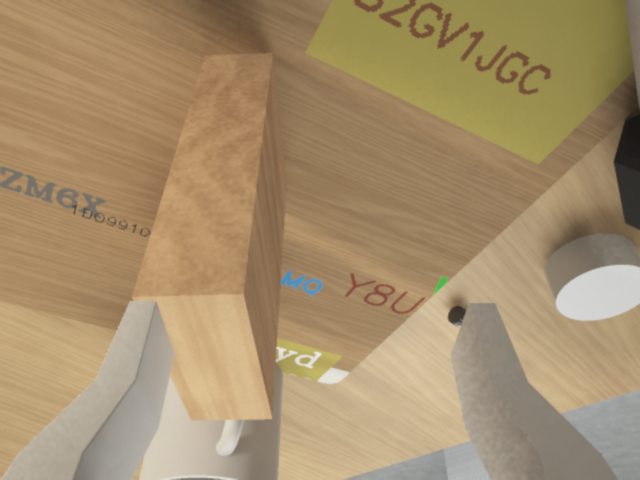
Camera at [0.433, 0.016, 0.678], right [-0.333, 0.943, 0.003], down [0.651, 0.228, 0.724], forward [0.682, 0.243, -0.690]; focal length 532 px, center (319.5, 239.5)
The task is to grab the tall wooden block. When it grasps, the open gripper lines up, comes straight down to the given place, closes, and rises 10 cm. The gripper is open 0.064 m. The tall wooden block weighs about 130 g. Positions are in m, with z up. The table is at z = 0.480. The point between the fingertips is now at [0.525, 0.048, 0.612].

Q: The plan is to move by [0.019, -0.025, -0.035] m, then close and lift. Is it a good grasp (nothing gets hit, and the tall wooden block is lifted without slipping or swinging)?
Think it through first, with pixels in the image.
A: Open fingertips: [91, 242] and [323, 243]
Their height above the table: 0.097 m
Way in: clear.
The fingers overlap it by 0.023 m from their tips.
Width at the pads: 0.027 m
Once gripped, the pads press on it head-on.
Weight: about 130 g
Center of mass: [235, 220], 0.028 m horizontally from the middle of where it's gripped
The pads can hold that.
Answer: Yes.
